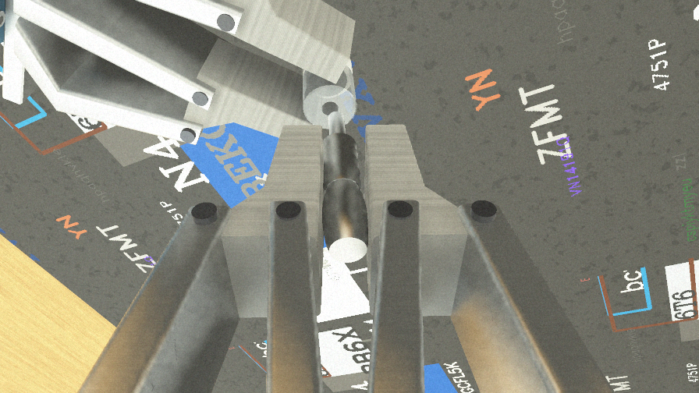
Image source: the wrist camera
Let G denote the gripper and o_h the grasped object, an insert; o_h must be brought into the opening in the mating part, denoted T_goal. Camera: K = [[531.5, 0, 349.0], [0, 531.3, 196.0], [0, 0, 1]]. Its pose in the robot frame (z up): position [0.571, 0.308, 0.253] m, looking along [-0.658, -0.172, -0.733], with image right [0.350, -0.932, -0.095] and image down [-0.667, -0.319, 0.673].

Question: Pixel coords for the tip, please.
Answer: (335, 117)
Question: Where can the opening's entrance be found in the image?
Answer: (330, 108)
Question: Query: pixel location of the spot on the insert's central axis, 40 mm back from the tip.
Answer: (345, 222)
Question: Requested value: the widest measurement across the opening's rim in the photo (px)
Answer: 17 px
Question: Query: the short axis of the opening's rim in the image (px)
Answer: 14 px
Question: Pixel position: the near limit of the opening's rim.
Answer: (329, 101)
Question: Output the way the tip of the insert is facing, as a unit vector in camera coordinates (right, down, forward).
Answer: [-0.07, -0.68, 0.73]
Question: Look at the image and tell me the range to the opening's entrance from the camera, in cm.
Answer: 15.6 cm
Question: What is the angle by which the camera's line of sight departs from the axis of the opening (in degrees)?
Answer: 36.7°
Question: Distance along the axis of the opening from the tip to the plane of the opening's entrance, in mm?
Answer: 7.9 mm
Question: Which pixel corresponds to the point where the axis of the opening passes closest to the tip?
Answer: (331, 125)
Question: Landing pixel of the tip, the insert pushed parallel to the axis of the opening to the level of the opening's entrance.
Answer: (334, 100)
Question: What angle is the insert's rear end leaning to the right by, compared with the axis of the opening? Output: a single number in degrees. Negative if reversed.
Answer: 0.2
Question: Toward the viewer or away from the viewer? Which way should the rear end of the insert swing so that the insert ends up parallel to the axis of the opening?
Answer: Away
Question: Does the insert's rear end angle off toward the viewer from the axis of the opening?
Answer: Yes
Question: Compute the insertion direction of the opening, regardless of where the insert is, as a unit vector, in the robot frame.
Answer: [0.00, 0.17, -0.98]
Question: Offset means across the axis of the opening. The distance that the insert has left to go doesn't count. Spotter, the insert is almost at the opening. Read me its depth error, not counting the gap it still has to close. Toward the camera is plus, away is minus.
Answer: +2.7 mm
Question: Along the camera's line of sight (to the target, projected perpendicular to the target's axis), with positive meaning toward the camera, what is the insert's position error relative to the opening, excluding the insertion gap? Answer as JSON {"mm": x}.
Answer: {"mm": 2.7}
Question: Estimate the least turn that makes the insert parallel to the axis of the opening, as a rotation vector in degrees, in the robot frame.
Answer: [1, -3, 0]
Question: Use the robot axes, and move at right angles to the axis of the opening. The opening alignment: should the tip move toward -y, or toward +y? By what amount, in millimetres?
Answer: +y, 0.3 mm
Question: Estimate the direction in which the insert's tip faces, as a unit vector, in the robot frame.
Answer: [-0.05, 0.16, -0.99]
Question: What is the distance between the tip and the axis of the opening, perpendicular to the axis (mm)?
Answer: 3.1 mm
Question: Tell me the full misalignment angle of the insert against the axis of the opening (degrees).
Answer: 2.8°
